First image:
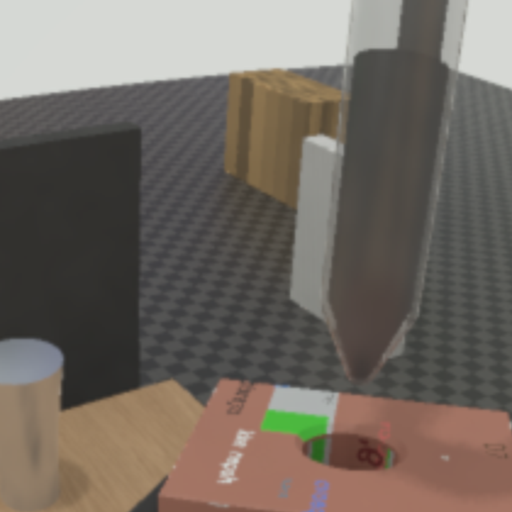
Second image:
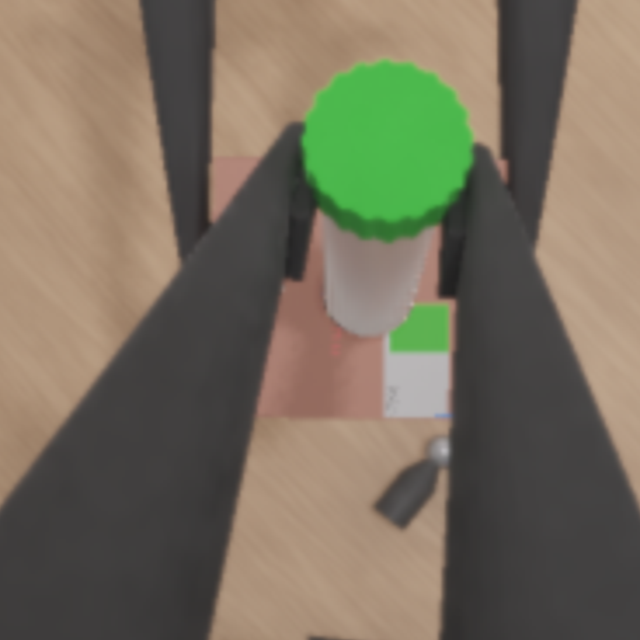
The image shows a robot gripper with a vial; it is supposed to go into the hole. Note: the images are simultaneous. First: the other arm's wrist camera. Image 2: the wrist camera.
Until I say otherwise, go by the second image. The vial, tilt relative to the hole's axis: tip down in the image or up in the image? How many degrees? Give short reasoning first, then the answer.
Tip at x=367, y=308
50 mm back along its center line: x=378, y=220
If it were straight, that would be at x=386, y=341
The difference has a component of 120.6 px up in the image
At about 8.9 px/mm, that's 120.6 / 8.9 = 13.6 mm
Its rear end leans asin(13.6 / 50) = 16° that way, so its tip points down in the image
Answer: 16° down
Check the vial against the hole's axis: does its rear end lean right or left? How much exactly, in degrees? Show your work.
Tip at x=367, y=308
50 mm back along its center line: x=378, y=220
If it were straight, that would be at x=386, y=341
The difference has a component of 7.5 px left
At about 9.01 px/mm, that's 7.5 / 9.01 = 0.8 mm
Its rear end leans asin(0.8 / 50) = 1° that way, so its tip points right
Answer: 1° left
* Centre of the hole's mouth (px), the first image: x=351, y=445
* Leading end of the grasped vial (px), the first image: x=359, y=378
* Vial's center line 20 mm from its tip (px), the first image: x=377, y=246
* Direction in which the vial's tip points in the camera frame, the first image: [-0.10, 0.83, 0.55]
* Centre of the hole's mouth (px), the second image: x=365, y=293
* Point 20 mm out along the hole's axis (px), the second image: x=371, y=302
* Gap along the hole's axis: 9.2 mm
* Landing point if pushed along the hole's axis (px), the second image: x=364, y=303
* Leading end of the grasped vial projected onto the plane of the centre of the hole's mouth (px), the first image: x=352, y=441
